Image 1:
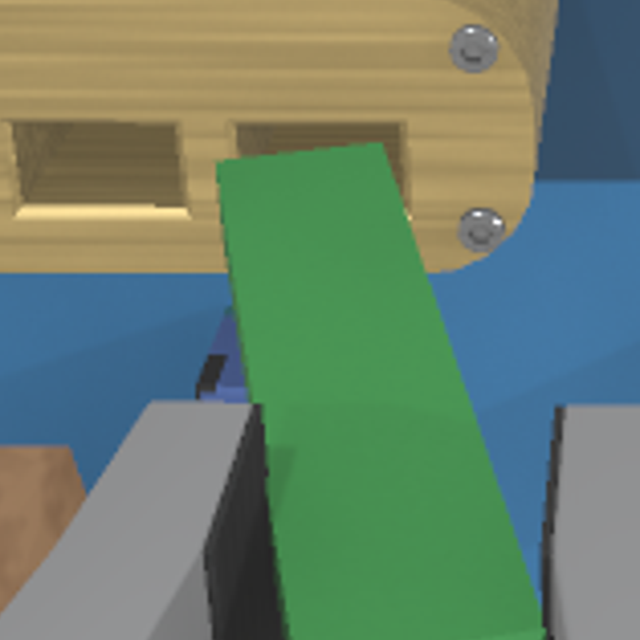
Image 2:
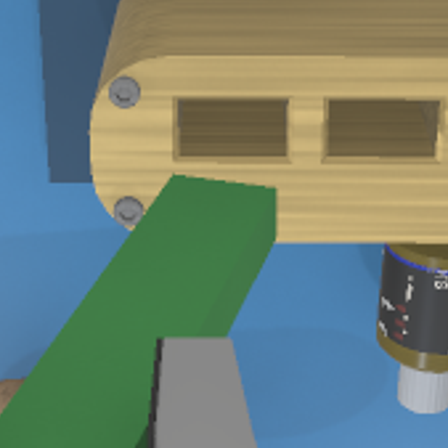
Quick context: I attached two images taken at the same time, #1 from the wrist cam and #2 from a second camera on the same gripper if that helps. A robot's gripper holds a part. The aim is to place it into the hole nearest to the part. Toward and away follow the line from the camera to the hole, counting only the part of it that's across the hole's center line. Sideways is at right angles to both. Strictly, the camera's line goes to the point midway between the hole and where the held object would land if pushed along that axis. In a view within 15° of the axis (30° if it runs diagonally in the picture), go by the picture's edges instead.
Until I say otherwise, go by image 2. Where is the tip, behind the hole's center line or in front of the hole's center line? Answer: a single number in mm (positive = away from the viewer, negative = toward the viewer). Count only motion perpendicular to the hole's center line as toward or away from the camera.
5.2

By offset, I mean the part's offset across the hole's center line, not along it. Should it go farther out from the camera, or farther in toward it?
Farther in toward the camera, 5.2 mm.

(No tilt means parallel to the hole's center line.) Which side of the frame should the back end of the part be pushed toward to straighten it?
Right

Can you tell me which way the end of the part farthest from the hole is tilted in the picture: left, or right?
Left

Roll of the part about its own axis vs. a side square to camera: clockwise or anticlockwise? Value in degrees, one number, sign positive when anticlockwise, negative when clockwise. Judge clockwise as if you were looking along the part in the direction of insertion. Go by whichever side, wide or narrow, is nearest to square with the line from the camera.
27

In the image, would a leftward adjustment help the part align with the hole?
No

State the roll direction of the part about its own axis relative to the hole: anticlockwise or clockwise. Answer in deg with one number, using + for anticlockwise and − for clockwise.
0
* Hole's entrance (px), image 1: (319, 170)
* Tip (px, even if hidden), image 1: (301, 186)
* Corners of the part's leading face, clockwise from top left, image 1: (225, 164), (371, 147), (375, 208), (231, 225)
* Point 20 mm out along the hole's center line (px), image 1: (283, 271)
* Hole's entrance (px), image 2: (232, 130)
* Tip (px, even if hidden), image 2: (226, 203)
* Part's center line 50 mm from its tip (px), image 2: (97, 414)
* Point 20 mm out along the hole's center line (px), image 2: (232, 191)
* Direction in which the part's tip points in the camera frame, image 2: [0.29, -0.41, 0.86]
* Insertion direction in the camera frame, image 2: [0.02, -0.41, 0.91]
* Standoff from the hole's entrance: 13.5 mm
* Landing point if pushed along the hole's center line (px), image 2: (226, 161)
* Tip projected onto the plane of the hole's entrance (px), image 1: (324, 123)

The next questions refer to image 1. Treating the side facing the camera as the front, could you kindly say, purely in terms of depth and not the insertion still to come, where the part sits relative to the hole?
In front of it

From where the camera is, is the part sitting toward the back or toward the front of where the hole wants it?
front
